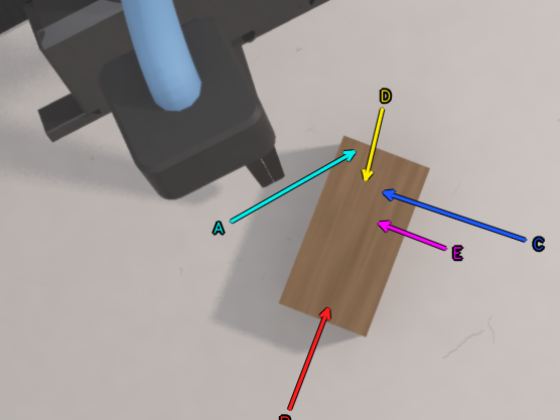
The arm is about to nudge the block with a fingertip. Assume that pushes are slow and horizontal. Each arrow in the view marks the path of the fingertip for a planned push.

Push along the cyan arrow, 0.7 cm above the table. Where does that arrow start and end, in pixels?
From [231, 221] to [353, 152]

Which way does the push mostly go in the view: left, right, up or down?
right

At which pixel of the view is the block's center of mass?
[354, 236]

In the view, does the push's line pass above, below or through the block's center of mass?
Above it

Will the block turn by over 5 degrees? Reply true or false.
true
